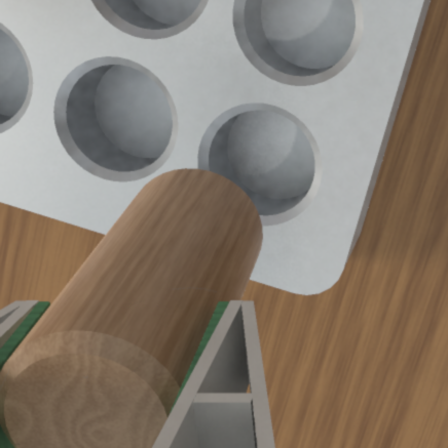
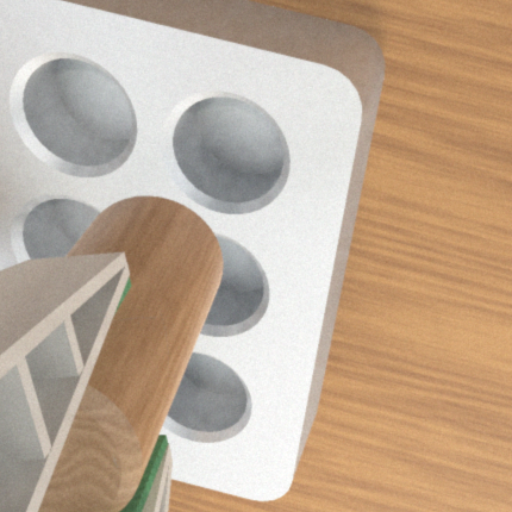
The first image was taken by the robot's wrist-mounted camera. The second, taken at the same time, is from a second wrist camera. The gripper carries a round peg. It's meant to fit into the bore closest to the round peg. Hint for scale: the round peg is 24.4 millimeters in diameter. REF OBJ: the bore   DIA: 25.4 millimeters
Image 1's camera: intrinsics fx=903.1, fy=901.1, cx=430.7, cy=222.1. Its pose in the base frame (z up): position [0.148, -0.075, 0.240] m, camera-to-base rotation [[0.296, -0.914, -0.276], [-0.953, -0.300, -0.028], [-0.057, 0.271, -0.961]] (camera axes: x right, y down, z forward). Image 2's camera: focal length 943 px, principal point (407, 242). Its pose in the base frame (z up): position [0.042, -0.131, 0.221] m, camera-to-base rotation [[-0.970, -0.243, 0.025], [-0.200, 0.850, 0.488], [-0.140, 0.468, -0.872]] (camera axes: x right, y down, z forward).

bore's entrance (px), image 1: (259, 165)
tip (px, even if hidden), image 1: (198, 225)
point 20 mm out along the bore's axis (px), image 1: (237, 185)
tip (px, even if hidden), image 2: (156, 255)
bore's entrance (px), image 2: (225, 154)
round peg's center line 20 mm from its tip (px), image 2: (126, 308)
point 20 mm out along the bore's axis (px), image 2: (194, 193)
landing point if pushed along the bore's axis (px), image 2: (233, 156)
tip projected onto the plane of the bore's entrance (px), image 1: (257, 172)
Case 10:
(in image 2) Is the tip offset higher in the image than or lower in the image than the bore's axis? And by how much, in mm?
0.3 mm lower
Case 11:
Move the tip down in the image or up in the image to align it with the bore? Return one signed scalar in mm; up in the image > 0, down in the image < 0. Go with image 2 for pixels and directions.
+0.3
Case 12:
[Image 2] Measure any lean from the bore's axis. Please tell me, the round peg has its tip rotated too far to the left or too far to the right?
Too far to the left.
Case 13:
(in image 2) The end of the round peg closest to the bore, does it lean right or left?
It leans left.
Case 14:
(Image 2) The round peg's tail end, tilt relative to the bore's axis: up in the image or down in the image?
up
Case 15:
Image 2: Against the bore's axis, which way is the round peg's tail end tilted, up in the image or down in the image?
up
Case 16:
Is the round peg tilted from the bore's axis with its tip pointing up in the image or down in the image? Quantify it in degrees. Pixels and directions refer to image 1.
8° up
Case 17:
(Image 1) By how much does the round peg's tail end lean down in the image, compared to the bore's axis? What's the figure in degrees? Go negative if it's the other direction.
+8
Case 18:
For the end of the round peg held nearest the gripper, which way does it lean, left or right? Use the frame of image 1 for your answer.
right
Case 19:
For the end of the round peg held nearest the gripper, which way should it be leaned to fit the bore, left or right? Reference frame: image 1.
left
